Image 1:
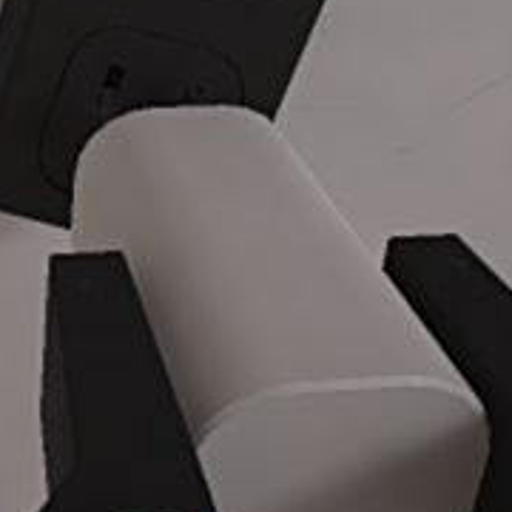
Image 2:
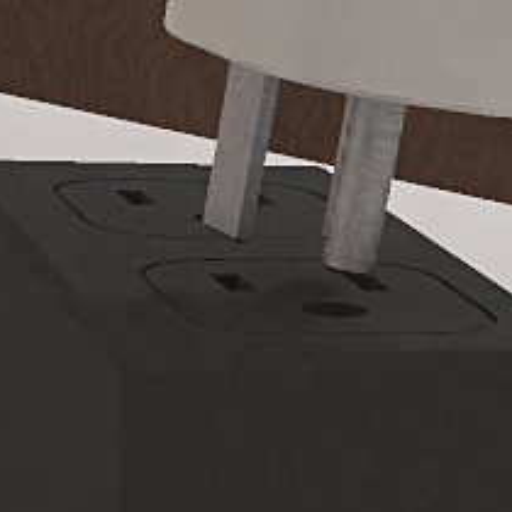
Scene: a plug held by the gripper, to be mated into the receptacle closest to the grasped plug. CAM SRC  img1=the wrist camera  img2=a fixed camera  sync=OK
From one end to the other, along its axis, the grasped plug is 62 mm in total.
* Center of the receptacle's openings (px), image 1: (139, 125)
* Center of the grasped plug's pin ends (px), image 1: (143, 131)
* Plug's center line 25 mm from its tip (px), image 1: (196, 240)
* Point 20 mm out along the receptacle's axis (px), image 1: (159, 198)
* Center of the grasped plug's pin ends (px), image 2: (314, 255)
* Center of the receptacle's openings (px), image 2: (316, 295)
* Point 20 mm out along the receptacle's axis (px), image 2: (324, 75)
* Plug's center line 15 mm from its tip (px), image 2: (344, 93)
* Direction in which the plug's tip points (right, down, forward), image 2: [-0.23, 0.94, 0.27]
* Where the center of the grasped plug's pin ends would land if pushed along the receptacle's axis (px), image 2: (312, 293)
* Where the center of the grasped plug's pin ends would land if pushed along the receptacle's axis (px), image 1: (140, 120)
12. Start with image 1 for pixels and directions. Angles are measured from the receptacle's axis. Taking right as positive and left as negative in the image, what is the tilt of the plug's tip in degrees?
-6.6°
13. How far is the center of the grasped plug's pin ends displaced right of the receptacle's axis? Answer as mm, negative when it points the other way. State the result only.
0
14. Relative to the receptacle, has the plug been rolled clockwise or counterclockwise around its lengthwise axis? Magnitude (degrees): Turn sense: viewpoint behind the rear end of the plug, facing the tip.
14.7° counterclockwise
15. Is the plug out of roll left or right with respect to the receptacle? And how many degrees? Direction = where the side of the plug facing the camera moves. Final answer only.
14.7° left
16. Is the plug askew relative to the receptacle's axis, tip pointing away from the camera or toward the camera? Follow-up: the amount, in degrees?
5.2° toward
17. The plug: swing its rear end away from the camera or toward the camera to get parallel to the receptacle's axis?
Toward
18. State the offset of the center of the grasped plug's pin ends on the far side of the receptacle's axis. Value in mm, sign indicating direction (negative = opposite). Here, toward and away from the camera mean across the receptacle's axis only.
-1
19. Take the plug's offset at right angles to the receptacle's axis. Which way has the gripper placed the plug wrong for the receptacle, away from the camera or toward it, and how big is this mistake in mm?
Toward the camera, 1 mm.
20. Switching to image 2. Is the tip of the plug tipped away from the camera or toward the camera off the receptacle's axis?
Toward
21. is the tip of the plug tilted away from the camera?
no
